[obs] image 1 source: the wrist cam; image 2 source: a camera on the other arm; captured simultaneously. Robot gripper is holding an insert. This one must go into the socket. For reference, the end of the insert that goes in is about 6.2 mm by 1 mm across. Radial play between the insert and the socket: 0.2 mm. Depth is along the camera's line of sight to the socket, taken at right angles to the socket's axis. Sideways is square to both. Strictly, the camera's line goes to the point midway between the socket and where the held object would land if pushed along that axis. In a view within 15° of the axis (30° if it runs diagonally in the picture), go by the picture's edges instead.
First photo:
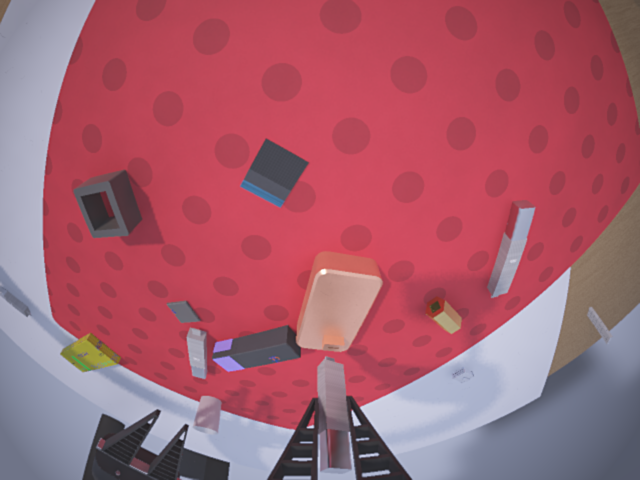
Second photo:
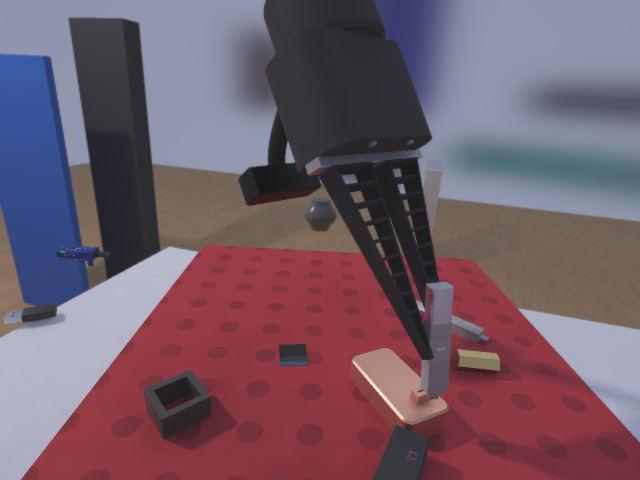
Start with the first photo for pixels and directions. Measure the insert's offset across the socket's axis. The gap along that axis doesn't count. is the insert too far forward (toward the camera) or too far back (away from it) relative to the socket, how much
too far back, 9.2 mm
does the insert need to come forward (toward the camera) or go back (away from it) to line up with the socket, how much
forward, 9.2 mm
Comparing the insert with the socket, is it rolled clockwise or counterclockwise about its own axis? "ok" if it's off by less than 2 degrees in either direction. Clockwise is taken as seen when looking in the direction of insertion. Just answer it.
Clockwise
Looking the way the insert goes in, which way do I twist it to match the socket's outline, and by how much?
Counterclockwise, 14.7°
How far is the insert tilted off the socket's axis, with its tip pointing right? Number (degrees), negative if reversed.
-0.2
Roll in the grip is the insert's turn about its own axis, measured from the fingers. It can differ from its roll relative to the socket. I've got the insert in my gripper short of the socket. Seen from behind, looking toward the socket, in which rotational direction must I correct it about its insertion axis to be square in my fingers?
Counter-clockwise
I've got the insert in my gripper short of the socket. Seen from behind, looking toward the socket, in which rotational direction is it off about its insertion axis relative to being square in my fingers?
Clockwise
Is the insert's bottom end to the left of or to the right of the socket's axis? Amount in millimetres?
Left, 2.5 mm
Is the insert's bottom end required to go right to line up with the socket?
Yes
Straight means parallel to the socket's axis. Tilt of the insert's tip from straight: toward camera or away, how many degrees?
Away, 7.5°
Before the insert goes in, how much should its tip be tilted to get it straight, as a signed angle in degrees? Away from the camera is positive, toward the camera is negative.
-7.5°
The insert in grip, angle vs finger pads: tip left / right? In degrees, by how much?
0.0 degrees
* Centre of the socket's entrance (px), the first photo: (333, 347)
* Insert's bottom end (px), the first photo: (329, 357)
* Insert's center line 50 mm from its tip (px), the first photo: (333, 430)
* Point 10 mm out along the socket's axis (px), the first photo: (334, 362)
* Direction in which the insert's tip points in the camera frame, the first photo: [-0.02, -0.45, 0.89]
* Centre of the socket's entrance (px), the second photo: (422, 390)
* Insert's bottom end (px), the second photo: (433, 398)
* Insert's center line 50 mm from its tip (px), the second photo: (437, 322)
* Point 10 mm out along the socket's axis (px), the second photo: (424, 377)
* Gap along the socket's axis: 1.3 mm
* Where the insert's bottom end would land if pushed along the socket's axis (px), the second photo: (433, 400)
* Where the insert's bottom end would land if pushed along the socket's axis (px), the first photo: (329, 356)
